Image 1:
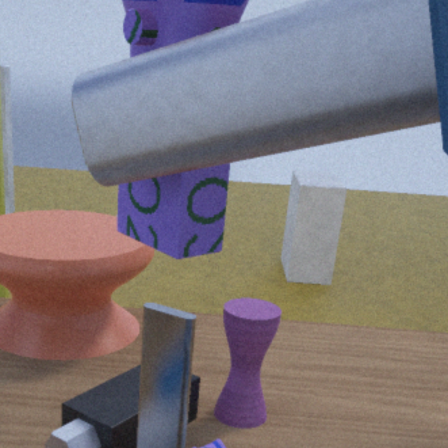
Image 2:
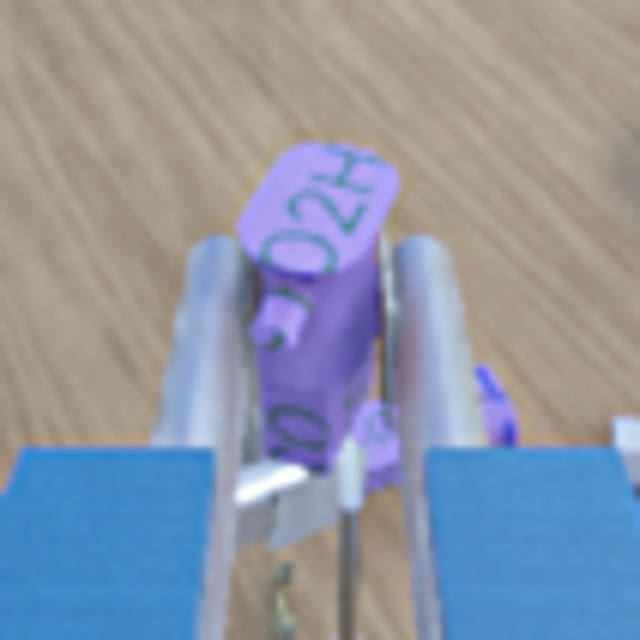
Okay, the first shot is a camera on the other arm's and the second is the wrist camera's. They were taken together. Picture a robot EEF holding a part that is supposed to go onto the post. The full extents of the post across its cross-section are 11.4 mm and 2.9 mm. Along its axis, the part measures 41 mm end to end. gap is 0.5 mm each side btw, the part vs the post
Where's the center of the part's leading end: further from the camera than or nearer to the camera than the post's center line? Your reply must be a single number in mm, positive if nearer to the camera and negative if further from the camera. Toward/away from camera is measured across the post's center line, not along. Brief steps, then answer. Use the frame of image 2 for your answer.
Image 2: lower end at (319, 418), post at (350, 477)
Image 1: lower end at (167, 241), post at (169, 310)
Let g be the gap along the axis, d the offset away from image 2's camera, and s the offset to the right in image 2
s ≈ -4.6 mm
In image 2 it looks 7.8 mm out along the axis: 0.6 g + 0.8 d + 0.01 s = 7.8
In image 1 it looks 12.2 mm out along the axis: 0.93 g + 0.19 d + 0.32 s = 12.2
Solving: g = 15.0 mm, d = -1.4 mm
Answer: 1.4
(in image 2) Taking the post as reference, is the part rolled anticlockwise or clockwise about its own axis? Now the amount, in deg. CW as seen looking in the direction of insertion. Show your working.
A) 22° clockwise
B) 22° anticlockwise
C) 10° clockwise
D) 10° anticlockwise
Across its lower end, its midline runs from (287, 408) to (352, 429)
Matched to the post, that would run from (284, 418) to (355, 418)
So it's rolled about 22° clockwise
Answer: A
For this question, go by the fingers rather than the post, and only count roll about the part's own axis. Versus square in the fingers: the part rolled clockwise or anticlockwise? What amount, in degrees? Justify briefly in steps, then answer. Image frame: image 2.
Across its lower end, its midline runs from (287, 408) to (352, 429)
Square in the fingers, that would run from (284, 418) to (355, 418)
So it's rolled about 22° clockwise
Answer: Clockwise, 22°
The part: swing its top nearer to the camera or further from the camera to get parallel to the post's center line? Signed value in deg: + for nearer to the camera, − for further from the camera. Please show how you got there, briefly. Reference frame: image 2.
If it were straight, the part would be seen about 39° from end-on
It's seen about 39° from end-on
Its top leans 39 - 39 = 0°
Answer: 0
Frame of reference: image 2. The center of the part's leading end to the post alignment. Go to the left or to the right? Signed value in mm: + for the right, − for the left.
4.6
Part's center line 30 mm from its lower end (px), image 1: (179, 59)
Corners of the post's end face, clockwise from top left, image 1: (141, 305), (149, 301), (198, 315), (191, 320)
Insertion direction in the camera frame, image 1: [-0.05, 0.91, 0.42]
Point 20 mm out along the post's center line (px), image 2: (352, 388)
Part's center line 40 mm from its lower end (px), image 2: (319, 210)
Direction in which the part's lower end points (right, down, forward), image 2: [0.00, 0.82, 0.57]
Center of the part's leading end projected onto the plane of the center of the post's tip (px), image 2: (319, 484)
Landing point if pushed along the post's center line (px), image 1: (162, 319)
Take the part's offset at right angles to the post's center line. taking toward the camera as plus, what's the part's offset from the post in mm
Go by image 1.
+4.7 mm
